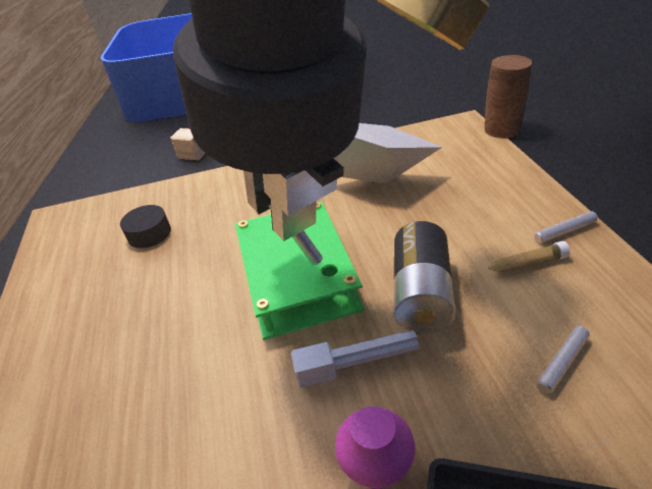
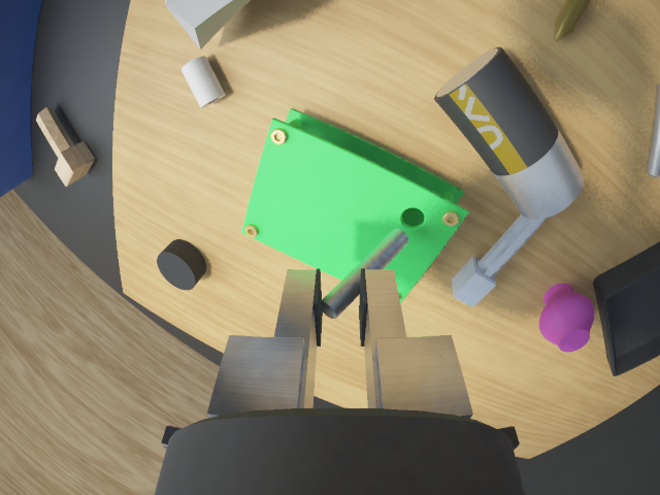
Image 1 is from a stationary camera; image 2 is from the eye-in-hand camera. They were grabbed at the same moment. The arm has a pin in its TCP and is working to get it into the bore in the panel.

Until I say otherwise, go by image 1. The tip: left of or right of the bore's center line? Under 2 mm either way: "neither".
left

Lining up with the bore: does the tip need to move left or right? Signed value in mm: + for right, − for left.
+5.9

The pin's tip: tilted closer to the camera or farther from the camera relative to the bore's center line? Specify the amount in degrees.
closer, 19°

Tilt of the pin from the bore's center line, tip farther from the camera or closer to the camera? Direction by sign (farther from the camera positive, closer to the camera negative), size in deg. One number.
-19

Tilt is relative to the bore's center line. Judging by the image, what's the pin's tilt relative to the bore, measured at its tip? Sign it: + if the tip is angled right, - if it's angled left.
25°

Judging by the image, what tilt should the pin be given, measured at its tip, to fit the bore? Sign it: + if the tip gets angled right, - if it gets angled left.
-25°
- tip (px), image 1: (318, 261)
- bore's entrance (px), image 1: (329, 270)
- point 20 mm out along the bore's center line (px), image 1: (326, 244)
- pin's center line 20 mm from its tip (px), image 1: (298, 235)
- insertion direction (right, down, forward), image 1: [0.11, 0.75, 0.66]
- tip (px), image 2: (401, 235)
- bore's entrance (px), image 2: (413, 218)
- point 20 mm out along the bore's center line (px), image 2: (411, 245)
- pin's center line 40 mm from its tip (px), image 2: (336, 302)
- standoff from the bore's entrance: 7.1 mm
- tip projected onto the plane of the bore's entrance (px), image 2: (402, 226)
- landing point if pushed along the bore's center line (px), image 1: (319, 270)
